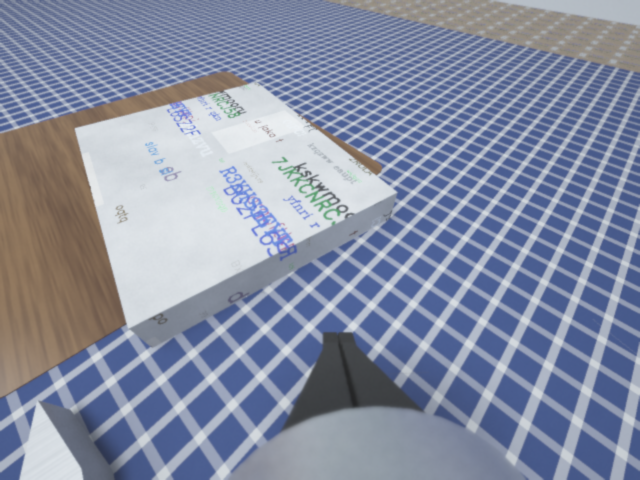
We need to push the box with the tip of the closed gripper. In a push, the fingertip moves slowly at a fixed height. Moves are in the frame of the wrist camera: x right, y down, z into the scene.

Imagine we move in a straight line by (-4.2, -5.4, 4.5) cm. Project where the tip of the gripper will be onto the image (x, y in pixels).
(268, 240)

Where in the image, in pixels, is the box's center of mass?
(222, 170)

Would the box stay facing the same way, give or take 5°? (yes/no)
yes
